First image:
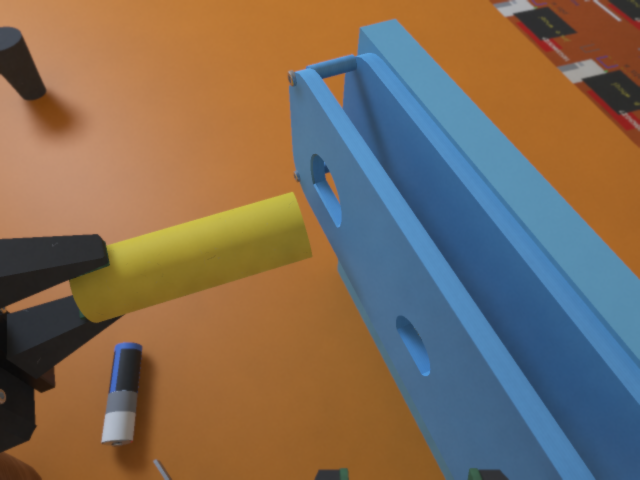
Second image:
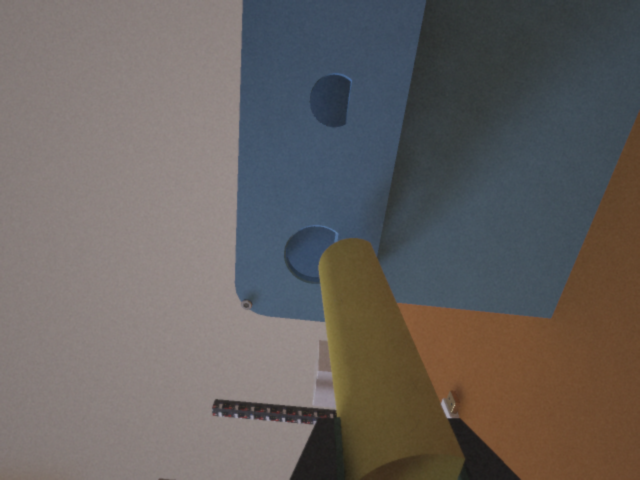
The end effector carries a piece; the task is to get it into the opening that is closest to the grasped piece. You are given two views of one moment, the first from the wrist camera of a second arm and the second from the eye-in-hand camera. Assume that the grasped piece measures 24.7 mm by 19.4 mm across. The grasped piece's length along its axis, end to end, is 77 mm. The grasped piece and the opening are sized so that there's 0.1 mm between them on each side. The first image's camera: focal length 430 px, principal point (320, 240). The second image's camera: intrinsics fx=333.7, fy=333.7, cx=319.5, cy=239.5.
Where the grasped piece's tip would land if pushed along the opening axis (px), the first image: (325, 216)
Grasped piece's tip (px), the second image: (350, 266)
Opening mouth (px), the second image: (316, 255)
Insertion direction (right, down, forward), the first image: [0.92, -0.33, 0.23]
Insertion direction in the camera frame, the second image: [0.00, -0.35, 0.94]
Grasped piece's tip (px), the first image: (302, 224)
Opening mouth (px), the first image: (325, 191)

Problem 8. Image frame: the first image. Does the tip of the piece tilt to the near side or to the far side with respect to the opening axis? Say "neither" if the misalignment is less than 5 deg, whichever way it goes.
Near side

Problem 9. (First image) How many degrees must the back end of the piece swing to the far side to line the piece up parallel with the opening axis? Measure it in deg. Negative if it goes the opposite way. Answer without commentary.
-8
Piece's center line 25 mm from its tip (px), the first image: (235, 244)
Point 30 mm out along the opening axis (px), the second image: (314, 292)

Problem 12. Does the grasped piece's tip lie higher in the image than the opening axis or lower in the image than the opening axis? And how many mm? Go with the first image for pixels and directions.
Lower, 8.5 mm

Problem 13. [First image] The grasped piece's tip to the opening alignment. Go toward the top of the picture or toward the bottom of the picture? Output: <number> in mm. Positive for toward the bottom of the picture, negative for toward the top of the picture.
-8.5
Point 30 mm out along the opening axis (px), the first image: (241, 219)

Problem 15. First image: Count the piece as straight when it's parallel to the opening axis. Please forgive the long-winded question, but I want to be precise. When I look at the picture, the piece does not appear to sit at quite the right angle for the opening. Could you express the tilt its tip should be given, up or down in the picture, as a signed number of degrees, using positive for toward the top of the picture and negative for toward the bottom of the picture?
+2°

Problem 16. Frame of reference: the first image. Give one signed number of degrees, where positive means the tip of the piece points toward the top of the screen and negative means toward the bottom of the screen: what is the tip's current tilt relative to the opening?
-2

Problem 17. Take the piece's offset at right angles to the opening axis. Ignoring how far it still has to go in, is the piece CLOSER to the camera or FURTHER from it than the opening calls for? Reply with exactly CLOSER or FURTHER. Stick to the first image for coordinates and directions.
FURTHER

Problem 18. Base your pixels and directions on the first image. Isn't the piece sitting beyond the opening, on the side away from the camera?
Yes
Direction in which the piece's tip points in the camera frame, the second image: [-0.07, -0.46, 0.88]

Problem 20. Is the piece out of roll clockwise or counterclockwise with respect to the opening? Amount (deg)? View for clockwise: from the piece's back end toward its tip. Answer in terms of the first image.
Counterclockwise, 7 deg
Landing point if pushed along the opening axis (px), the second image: (348, 256)
